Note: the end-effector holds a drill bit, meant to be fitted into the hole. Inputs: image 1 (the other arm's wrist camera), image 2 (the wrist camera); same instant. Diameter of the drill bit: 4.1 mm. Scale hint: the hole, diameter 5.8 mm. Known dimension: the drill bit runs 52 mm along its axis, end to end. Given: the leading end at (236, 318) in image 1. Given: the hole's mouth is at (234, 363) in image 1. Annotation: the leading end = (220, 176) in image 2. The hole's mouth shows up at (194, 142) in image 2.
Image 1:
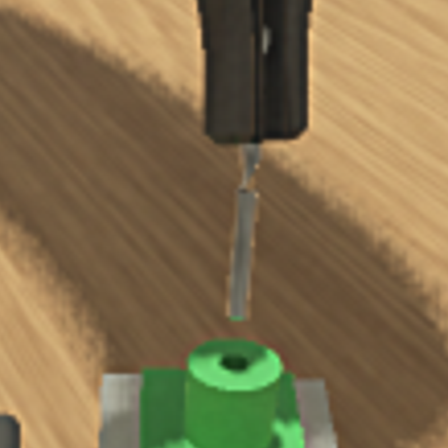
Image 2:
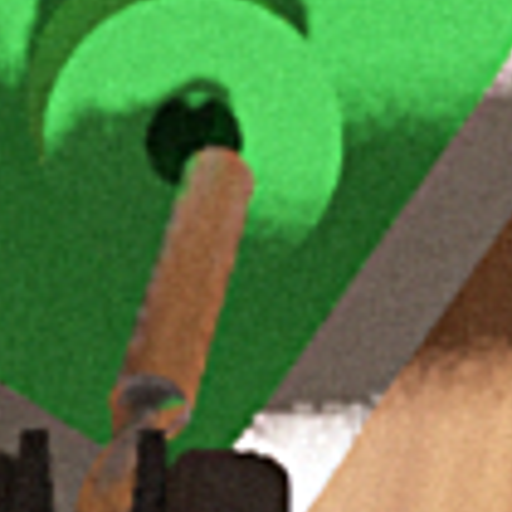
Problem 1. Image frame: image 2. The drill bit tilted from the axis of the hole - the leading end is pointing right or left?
right
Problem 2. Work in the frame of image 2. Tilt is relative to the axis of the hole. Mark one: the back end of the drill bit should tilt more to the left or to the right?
right
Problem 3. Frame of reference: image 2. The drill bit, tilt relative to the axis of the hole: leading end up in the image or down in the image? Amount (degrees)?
up, 19°
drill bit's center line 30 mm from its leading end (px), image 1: (249, 152)
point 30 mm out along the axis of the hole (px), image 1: (248, 221)
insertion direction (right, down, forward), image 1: [0.00, 0.80, 0.60]
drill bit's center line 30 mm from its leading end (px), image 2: (125, 488)
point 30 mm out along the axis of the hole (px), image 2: (261, 248)
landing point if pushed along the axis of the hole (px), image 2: (199, 144)
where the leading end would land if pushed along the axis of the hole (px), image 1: (232, 363)
